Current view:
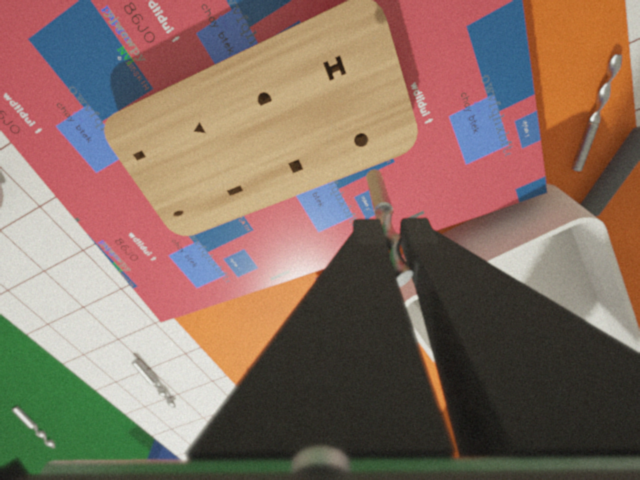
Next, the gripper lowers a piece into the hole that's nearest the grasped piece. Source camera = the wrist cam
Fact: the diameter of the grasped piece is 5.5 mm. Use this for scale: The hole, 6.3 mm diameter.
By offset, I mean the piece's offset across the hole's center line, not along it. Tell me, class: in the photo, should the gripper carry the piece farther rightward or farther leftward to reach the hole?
It should carry it farther leftward.
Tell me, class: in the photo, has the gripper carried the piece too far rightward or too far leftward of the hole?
It has carried it too far rightward.
